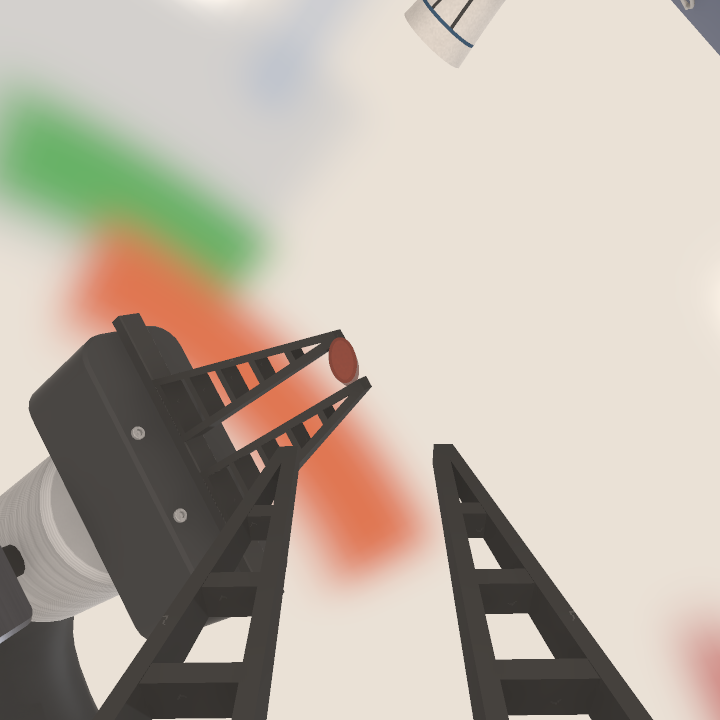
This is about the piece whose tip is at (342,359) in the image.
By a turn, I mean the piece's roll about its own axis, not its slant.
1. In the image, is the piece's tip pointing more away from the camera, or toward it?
toward

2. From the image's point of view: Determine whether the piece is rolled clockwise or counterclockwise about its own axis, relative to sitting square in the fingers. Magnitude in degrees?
18.5° clockwise

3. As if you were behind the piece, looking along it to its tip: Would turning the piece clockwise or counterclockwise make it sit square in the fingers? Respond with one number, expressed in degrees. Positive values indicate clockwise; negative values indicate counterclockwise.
18.5

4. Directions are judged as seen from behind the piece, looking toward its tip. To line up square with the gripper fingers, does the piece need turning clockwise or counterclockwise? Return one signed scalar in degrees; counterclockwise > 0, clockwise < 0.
-18.5
